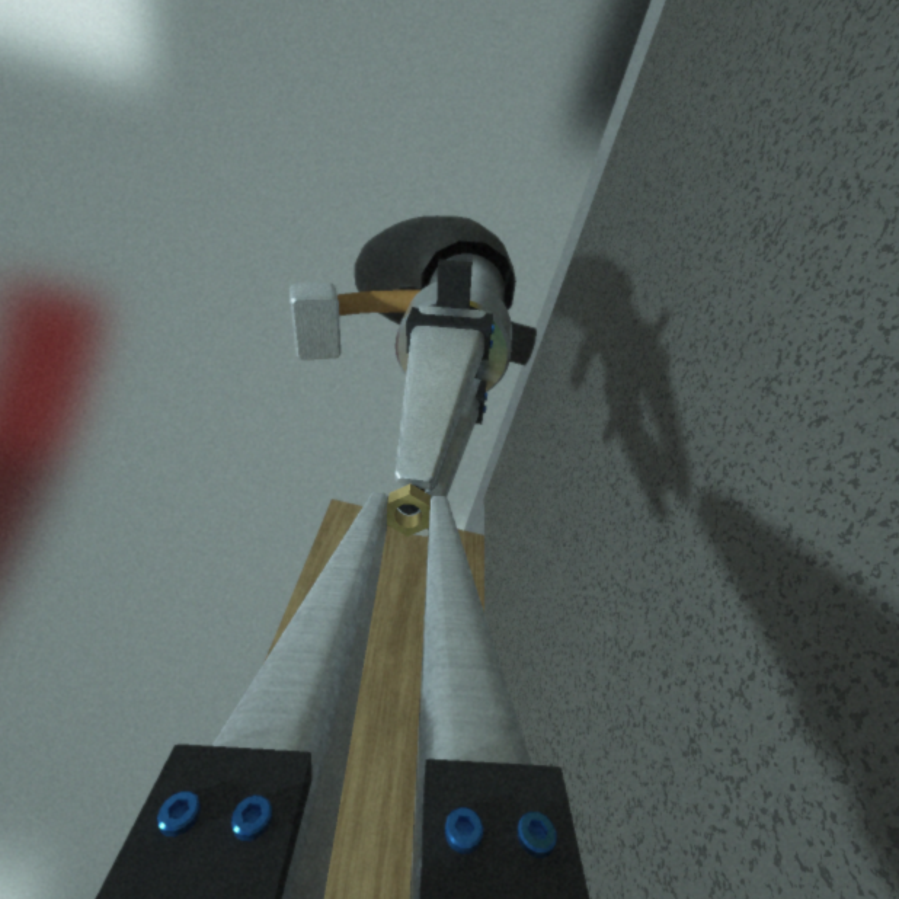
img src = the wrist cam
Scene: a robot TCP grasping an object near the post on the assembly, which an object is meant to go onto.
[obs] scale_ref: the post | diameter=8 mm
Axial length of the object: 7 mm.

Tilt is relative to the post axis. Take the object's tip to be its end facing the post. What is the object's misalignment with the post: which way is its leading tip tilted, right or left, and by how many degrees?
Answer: Left, 6.9 degrees

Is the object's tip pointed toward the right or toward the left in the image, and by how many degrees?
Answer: Toward the left, 6.9°

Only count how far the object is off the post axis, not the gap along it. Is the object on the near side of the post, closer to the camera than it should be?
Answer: Yes

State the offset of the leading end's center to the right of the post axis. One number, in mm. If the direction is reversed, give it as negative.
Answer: 0

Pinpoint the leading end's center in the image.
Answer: (409, 504)

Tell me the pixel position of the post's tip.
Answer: (408, 504)

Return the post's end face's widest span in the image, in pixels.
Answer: 23

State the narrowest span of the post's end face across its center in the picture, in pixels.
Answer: 20

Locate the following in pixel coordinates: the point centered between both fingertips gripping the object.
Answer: (408, 511)

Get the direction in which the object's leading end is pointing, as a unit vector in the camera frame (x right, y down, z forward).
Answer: [0.02, -0.38, 0.92]

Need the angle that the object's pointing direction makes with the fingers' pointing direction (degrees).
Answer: 0.0

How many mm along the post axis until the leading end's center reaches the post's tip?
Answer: 10 mm

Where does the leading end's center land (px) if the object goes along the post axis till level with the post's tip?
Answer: (415, 489)

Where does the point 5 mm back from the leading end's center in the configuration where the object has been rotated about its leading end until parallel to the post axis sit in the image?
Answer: (406, 512)
